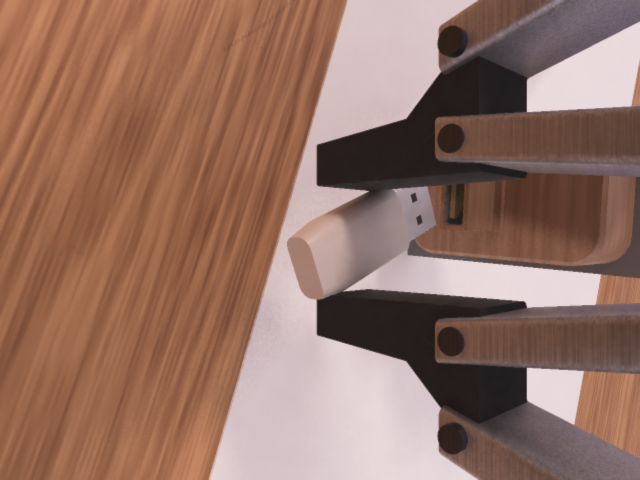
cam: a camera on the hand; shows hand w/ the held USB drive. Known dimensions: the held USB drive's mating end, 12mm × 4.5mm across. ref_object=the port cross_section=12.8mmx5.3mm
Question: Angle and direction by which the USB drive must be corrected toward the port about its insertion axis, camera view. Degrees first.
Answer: 4° clockwise
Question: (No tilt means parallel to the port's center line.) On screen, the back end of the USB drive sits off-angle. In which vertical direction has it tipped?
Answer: Down
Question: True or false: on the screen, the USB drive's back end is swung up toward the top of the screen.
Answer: False
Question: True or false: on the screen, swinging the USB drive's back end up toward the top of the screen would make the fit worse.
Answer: False
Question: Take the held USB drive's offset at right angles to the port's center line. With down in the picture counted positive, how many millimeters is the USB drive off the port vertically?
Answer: 1 mm
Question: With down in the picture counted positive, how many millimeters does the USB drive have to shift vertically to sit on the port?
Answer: -1 mm
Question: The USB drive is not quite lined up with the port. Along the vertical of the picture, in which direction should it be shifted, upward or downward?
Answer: Upward
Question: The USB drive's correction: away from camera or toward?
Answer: Away from the camera.
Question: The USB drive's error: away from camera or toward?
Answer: Toward the camera.
